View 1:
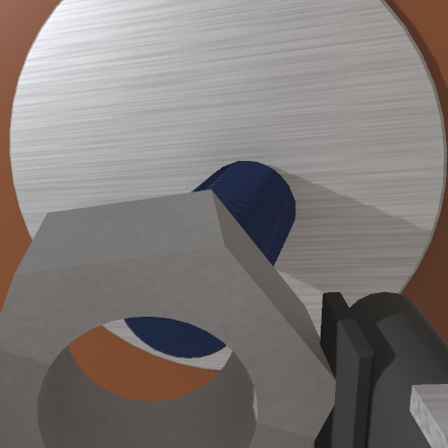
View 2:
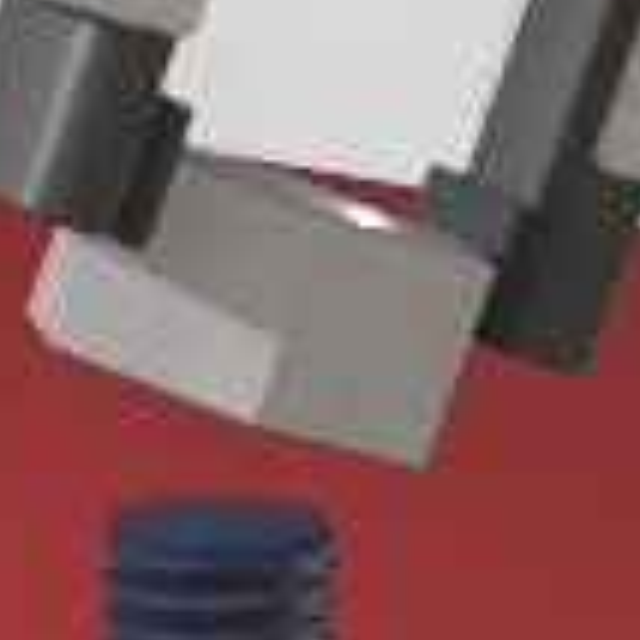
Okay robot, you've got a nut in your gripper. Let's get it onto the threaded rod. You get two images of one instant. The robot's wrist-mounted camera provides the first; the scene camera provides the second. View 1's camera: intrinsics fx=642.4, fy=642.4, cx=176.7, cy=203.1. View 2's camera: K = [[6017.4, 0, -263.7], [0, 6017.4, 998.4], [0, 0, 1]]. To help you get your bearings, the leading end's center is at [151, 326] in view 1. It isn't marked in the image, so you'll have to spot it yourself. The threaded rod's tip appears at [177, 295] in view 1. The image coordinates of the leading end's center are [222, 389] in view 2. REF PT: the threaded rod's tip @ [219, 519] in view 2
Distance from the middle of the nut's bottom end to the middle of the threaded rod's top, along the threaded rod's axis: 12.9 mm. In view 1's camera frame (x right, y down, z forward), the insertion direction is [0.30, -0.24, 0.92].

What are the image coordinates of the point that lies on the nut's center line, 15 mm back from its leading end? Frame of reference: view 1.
[148, 387]
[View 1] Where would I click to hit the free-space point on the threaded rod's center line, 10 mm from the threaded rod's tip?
[157, 320]
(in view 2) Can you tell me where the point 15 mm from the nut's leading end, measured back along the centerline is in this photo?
[273, 244]
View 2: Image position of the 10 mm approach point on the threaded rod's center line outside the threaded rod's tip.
[222, 419]
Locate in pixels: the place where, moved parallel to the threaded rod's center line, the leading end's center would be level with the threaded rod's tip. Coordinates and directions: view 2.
[217, 518]
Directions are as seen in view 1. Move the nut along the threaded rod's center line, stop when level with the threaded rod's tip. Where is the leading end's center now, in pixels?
[177, 293]
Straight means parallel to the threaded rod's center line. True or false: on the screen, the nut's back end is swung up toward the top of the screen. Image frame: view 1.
False
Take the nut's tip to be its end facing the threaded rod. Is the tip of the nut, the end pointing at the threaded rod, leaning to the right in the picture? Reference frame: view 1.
No
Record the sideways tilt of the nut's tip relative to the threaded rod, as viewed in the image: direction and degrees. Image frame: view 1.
Left, 18°
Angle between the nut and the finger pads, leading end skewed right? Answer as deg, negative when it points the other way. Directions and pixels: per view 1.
0
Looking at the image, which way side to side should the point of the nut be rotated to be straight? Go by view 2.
Right
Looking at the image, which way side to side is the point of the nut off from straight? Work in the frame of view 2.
Left
